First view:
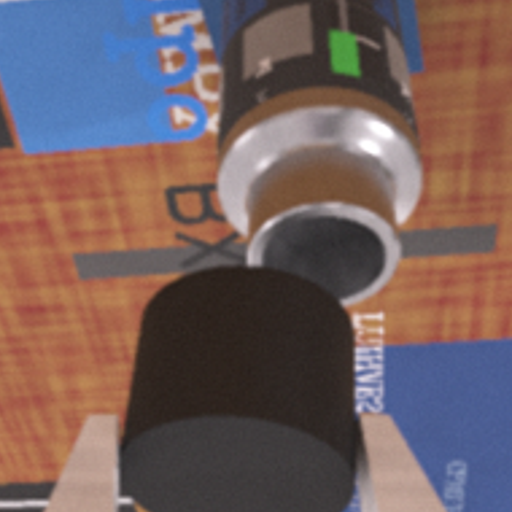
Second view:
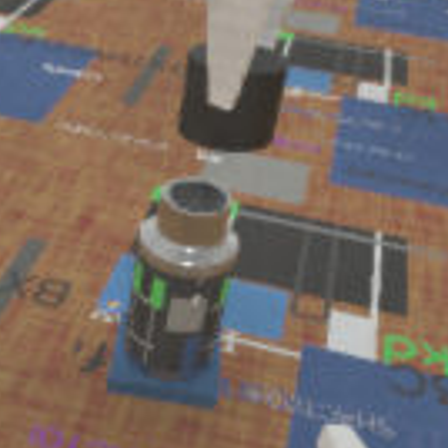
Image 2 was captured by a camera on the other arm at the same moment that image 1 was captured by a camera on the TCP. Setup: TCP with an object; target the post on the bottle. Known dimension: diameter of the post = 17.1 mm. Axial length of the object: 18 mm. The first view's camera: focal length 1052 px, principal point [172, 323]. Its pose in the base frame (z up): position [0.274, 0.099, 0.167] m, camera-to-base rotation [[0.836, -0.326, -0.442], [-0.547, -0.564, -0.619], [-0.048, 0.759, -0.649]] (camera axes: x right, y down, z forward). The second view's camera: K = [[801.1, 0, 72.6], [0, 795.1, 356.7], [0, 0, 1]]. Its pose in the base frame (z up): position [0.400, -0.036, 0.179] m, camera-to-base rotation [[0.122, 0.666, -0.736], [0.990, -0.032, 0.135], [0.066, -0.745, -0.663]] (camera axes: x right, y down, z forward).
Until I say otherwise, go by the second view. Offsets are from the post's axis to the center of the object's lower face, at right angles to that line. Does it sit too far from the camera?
Yes.
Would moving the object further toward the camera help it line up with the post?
Yes
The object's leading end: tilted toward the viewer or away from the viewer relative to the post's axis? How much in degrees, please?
toward, 4°
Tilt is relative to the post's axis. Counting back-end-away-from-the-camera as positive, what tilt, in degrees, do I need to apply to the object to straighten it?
-4 degrees
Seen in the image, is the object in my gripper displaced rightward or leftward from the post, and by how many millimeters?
Rightward, 3.4 mm
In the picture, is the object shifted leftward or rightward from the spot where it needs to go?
It's shifted rightward.
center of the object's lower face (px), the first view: [246, 334]
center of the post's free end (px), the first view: [323, 261]
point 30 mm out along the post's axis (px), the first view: [337, 490]
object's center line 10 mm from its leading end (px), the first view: [240, 414]
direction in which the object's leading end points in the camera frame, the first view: [0.11, -0.78, 0.62]
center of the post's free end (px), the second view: [197, 194]
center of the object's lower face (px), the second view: [224, 133]
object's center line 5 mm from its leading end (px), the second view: [228, 112]
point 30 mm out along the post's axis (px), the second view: [221, 70]
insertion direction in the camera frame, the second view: [-0.07, 0.75, 0.66]
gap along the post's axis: 12.4 mm
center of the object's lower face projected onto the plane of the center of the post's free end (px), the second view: [215, 181]
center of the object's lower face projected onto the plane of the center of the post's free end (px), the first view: [247, 249]
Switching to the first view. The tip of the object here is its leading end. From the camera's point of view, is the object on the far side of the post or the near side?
The near side
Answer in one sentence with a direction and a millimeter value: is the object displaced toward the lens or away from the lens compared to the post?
It is displaced 2.3 mm toward the lens.
